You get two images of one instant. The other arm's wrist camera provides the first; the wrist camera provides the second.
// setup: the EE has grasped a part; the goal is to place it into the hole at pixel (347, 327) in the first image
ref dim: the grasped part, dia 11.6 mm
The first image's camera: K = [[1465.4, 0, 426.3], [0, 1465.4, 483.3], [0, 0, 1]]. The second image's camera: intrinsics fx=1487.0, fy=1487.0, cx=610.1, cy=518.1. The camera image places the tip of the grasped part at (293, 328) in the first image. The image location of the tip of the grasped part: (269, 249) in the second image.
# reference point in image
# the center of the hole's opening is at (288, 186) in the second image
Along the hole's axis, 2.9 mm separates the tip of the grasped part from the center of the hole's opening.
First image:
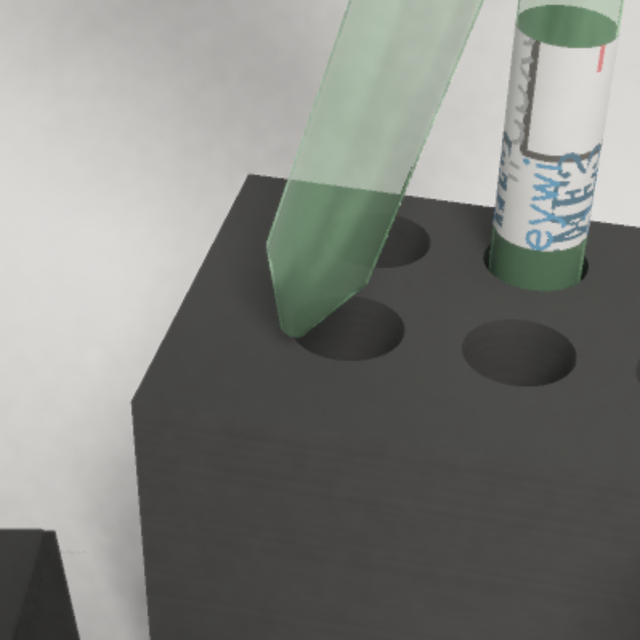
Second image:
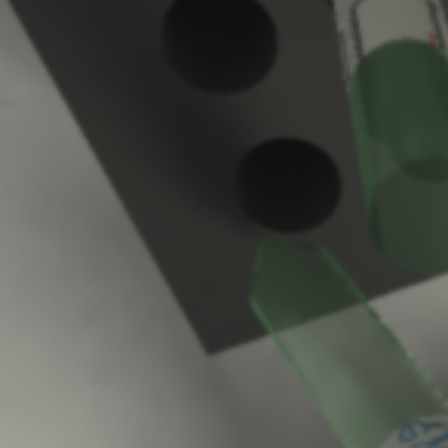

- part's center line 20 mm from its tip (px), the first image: (345, 187)
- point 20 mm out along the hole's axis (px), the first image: (353, 172)
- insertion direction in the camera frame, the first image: [-0.07, 0.76, 0.65]
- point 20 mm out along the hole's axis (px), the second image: (295, 267)
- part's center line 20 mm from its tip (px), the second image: (322, 323)
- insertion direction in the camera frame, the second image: [-0.20, -0.64, 0.75]
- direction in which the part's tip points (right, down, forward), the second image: [-0.47, -0.56, 0.68]
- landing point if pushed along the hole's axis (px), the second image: (268, 238)
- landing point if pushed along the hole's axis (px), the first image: (292, 349)
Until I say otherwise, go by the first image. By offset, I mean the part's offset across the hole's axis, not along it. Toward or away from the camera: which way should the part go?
Away from the camera
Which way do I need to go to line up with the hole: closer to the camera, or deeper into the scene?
Deeper into the scene.
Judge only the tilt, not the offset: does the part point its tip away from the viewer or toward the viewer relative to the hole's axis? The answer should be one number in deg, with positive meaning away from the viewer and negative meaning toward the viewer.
6.6
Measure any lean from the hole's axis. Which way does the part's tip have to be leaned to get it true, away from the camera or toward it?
Toward
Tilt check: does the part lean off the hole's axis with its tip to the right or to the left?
left
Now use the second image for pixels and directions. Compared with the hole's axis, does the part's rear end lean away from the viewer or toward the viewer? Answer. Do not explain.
toward
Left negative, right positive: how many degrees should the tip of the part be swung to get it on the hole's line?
16.5°
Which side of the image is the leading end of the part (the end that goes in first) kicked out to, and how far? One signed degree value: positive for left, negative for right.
16.5°
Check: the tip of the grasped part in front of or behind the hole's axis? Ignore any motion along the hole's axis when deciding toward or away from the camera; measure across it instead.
behind
